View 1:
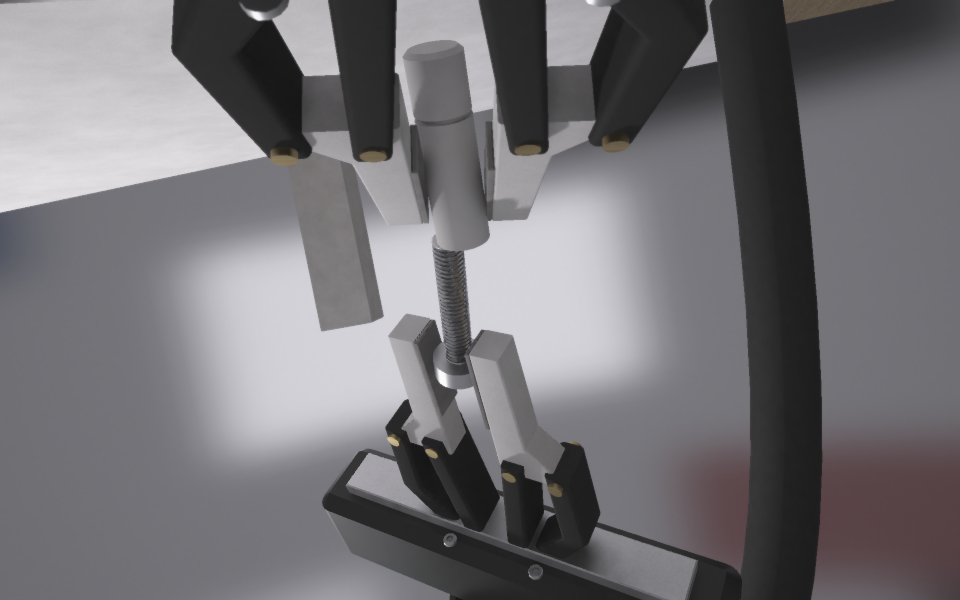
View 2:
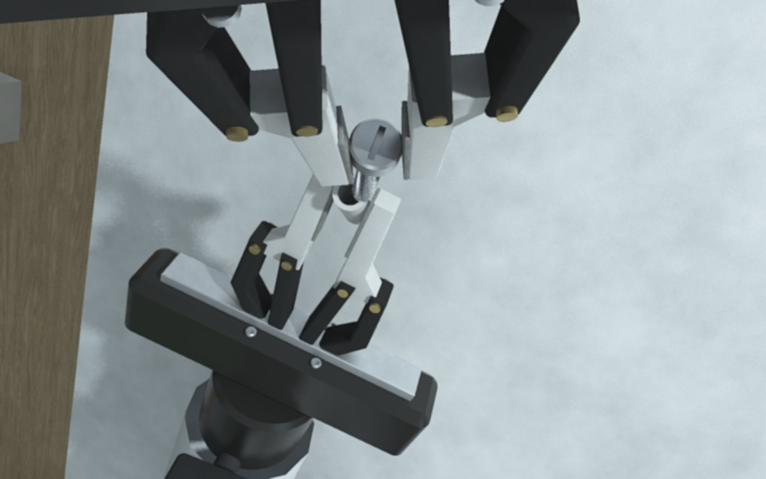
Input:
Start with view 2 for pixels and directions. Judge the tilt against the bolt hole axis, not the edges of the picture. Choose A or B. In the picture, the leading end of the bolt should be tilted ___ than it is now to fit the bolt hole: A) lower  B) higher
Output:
B
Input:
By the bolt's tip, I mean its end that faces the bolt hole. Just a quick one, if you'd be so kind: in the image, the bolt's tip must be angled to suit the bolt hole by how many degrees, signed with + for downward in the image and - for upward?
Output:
-6°
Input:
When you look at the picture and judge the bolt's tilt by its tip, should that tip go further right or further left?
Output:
The tip should go further right.
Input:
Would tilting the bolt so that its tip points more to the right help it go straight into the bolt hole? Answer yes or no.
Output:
yes
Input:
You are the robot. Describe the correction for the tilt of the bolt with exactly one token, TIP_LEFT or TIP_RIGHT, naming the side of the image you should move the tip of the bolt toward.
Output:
TIP_RIGHT
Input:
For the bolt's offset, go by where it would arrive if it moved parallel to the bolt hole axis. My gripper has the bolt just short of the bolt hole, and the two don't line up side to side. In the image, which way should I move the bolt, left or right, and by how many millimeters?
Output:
Left, 4.7 mm
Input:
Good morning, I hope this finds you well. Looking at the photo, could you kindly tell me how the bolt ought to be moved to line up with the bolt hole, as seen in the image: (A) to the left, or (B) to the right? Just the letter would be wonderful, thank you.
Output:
A
